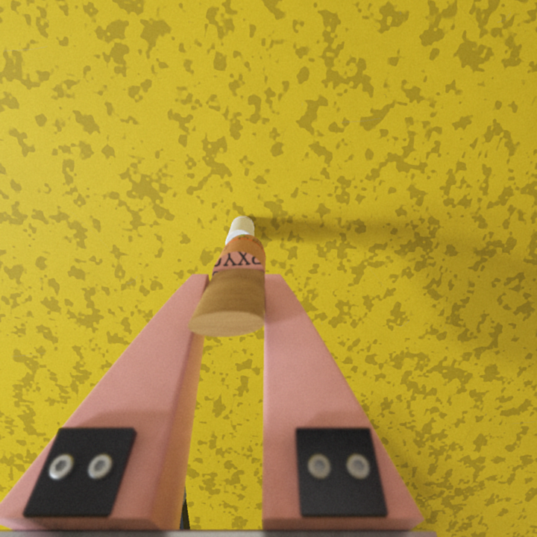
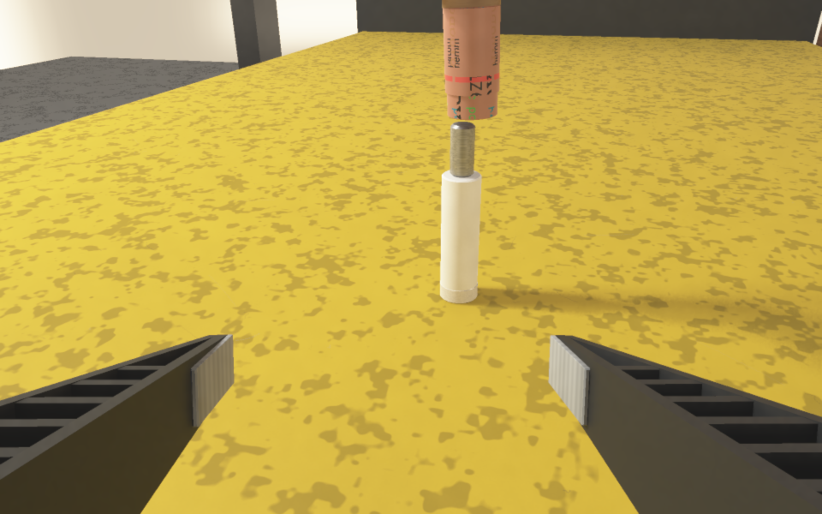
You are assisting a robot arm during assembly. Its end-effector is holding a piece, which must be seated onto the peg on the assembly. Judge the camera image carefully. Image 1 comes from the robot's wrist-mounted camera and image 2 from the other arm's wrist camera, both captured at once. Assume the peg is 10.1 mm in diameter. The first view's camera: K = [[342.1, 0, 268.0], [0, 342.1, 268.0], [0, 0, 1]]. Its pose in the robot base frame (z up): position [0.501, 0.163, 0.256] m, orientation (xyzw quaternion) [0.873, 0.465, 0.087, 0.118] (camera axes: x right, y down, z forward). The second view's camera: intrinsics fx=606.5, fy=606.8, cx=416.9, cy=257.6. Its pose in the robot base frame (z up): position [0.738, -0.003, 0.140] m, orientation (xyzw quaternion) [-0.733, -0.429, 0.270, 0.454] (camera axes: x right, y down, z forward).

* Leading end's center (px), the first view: (245, 253)
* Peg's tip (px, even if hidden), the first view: (238, 252)
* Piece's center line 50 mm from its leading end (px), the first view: (236, 285)
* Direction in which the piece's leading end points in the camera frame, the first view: [0.00, -0.29, 0.96]
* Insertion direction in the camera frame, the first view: [-0.04, -0.29, 0.96]
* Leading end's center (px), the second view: (472, 114)
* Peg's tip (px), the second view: (463, 123)
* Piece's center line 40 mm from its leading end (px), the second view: (471, 7)
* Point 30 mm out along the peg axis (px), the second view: (465, 46)
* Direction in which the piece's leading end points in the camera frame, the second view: [0.05, 0.90, 0.44]
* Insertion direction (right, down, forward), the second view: [0.01, 0.90, 0.44]
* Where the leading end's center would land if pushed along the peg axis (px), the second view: (472, 123)
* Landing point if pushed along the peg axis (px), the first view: (245, 251)
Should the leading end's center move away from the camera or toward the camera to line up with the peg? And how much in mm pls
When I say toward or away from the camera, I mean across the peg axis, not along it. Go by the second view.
Toward, 1 mm
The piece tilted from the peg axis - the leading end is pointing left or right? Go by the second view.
Right
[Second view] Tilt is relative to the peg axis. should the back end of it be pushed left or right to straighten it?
right
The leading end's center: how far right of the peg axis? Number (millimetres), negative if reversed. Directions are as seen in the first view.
4
